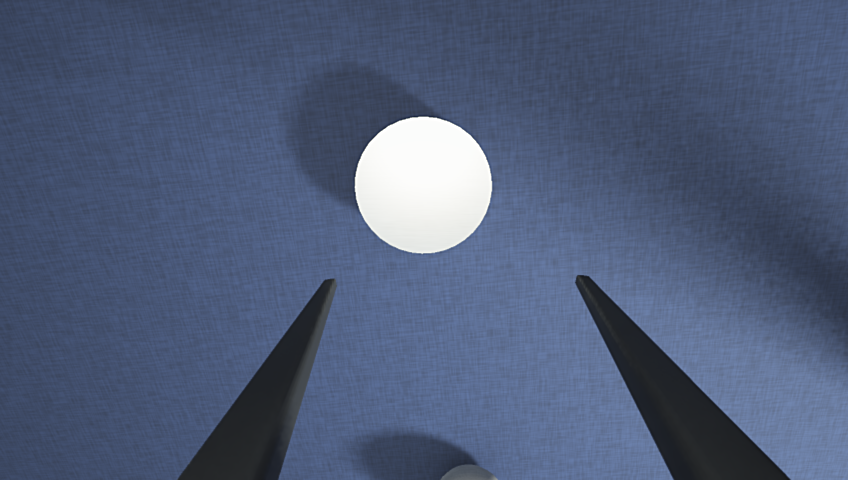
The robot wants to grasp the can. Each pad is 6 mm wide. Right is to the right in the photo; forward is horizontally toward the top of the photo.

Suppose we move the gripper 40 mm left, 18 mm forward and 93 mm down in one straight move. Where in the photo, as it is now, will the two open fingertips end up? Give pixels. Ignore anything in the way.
(307, 199) and (463, 196)

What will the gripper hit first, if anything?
The can

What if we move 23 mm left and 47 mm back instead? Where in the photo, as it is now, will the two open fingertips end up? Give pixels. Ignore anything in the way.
(294, 375) and (513, 373)

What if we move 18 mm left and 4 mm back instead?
(295, 290) and (532, 287)
